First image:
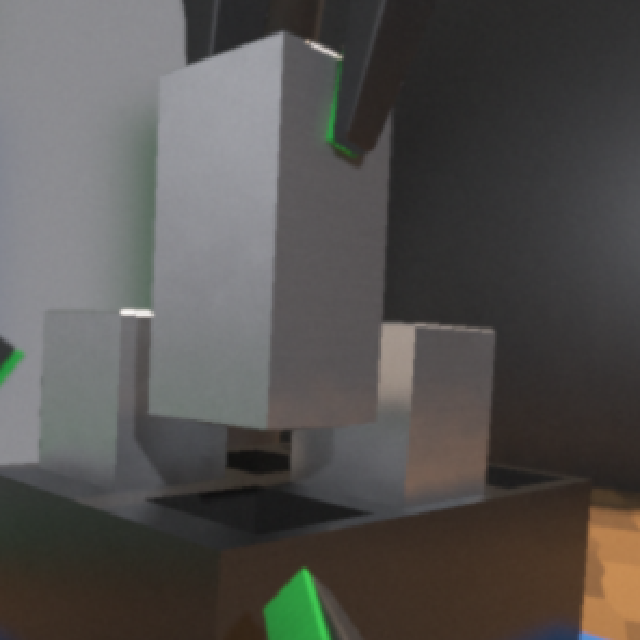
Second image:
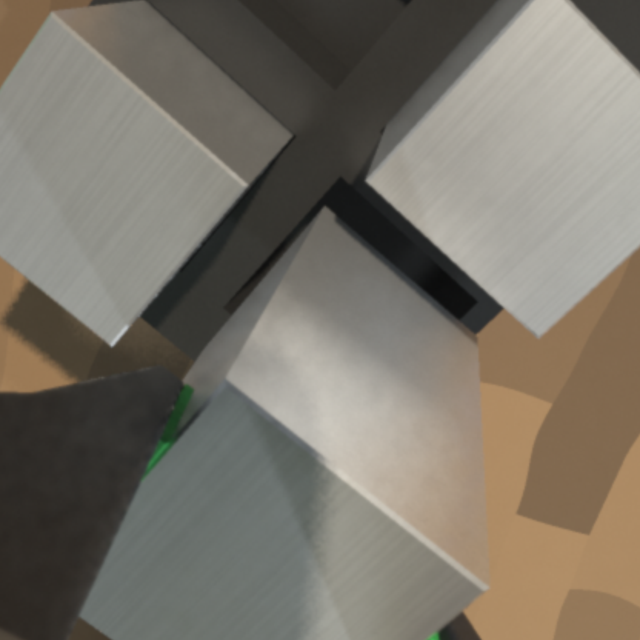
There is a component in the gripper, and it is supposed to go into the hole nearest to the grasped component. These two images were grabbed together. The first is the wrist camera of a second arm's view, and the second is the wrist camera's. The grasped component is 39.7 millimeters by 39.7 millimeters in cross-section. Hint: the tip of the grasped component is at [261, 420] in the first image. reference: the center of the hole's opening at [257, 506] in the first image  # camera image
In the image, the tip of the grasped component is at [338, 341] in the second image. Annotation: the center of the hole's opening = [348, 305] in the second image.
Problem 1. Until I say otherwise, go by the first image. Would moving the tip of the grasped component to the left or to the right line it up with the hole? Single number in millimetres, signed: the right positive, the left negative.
0
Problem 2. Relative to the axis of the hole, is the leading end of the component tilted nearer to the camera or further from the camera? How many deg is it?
1 deg nearer
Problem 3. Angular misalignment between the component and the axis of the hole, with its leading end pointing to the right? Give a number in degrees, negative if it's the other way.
1
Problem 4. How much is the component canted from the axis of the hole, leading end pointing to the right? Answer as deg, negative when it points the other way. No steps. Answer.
1
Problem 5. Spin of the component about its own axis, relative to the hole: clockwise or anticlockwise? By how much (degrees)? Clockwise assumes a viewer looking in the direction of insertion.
2 deg anticlockwise
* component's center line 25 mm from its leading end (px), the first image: [266, 318]
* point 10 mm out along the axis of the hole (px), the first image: [259, 466]
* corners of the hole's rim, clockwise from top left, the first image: [141, 499], [257, 485], [375, 513], [257, 535]
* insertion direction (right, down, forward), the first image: [-0.05, 1.00, 0.06]
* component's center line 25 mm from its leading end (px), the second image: [321, 392]
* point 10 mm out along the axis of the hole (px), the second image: [344, 320]
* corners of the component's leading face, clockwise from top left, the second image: [325, 209], [473, 335], [349, 459], [209, 347]
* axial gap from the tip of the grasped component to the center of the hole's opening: 22 mm
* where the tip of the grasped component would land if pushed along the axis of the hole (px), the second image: [348, 305]
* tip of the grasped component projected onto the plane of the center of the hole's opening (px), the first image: [257, 506]
